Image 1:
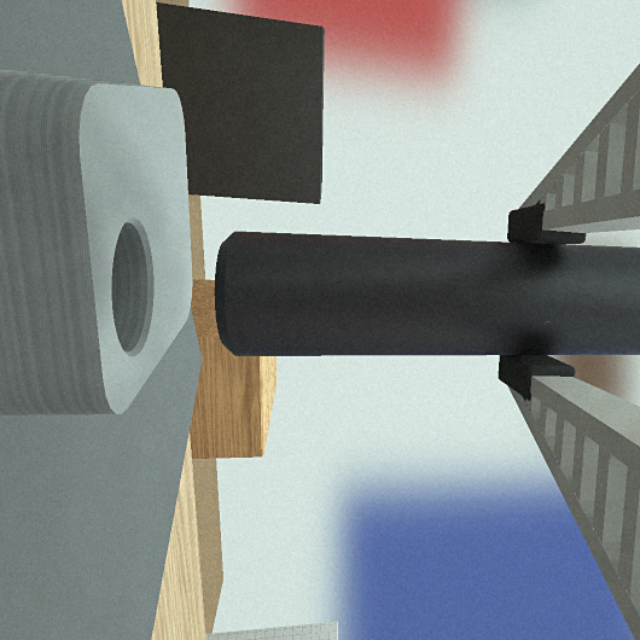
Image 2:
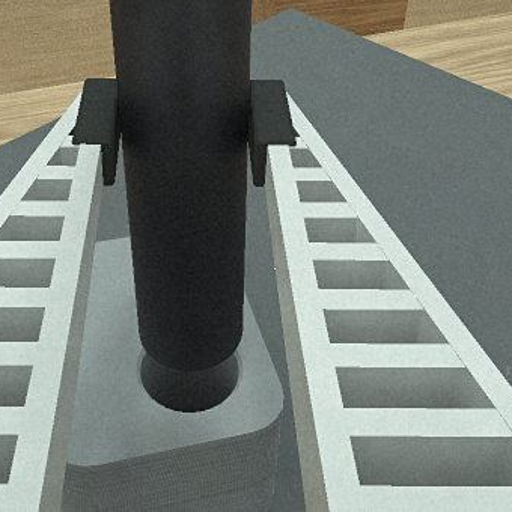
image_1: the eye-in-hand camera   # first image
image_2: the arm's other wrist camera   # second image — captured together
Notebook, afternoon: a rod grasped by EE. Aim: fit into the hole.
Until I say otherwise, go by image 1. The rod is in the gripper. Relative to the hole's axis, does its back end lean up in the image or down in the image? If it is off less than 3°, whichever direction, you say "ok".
ok
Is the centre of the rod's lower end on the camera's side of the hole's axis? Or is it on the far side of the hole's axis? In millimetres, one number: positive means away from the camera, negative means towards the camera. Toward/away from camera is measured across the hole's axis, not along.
-3
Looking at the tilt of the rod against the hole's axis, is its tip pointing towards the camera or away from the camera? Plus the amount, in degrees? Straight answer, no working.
away, 1.5°
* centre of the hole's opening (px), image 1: (135, 287)
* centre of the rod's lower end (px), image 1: (225, 293)
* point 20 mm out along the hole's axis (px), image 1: (249, 292)
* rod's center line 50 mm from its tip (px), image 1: (485, 298)
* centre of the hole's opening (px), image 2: (189, 367)
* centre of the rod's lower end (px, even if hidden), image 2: (190, 333)
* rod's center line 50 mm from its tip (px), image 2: (185, 160)
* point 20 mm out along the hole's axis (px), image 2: (189, 309)
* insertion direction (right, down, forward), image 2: [0.00, 0.83, 0.55]
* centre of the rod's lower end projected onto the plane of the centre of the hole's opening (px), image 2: (190, 378)
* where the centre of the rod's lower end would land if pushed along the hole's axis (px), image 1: (129, 290)
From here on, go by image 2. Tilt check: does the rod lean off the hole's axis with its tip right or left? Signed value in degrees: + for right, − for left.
1.2
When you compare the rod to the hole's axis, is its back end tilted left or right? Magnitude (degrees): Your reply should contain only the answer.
left, 1.2°
